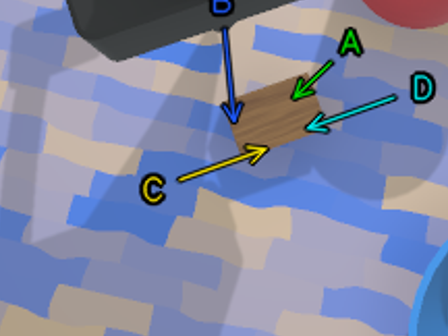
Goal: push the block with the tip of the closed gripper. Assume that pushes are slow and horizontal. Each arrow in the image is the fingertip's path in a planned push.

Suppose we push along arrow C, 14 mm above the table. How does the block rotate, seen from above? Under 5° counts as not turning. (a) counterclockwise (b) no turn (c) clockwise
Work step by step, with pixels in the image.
The push goes from (179, 179) to (265, 149).
In the image, it goes mostly right.
The center of mass is at (273, 116).
The push's line passes below the center of mass.
Pushing right, below the center of mass, turns it counterclockwise.
Answer: a
